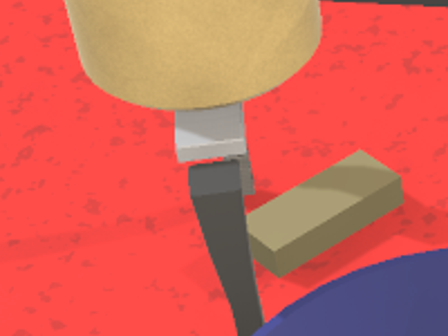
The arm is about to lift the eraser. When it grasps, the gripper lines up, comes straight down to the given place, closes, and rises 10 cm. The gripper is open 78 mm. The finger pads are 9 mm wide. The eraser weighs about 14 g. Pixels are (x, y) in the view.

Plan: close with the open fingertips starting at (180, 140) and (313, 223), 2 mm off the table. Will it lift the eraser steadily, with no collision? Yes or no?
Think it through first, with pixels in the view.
Way in: a finger hits the eraser at (320, 196).
Answer: No
